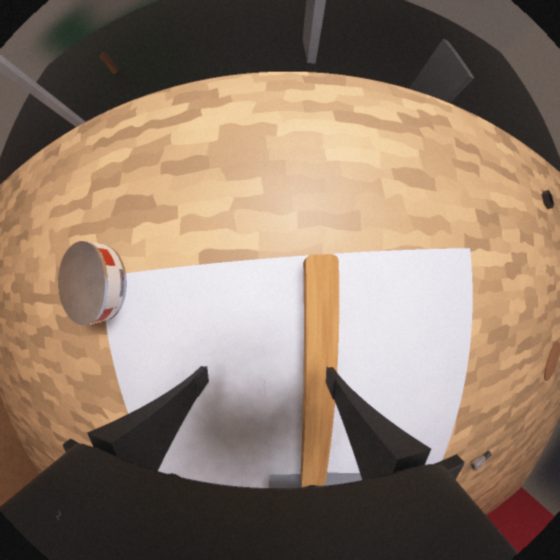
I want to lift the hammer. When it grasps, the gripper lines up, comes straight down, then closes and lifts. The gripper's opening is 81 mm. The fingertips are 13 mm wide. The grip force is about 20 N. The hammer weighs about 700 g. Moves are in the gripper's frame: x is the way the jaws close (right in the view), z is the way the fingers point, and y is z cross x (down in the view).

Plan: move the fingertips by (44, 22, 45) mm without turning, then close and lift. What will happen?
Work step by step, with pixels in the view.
Open fingertips: (273, 377) and (361, 372)
Their height above the table: 10 mm
Way in: clear.
The fingers overlap it by 12 mm from their tips.
Width at the pads: 26 mm
Once gripped, the pads press on it head-on.
Weight: about 700 g
Center of mass: (309, 480), 142 mm horizontally from the middle of where it's gripped
That's more twist than the pads can resist.
Answer: It swings in the fingers, since they grip too far from its center of mass.
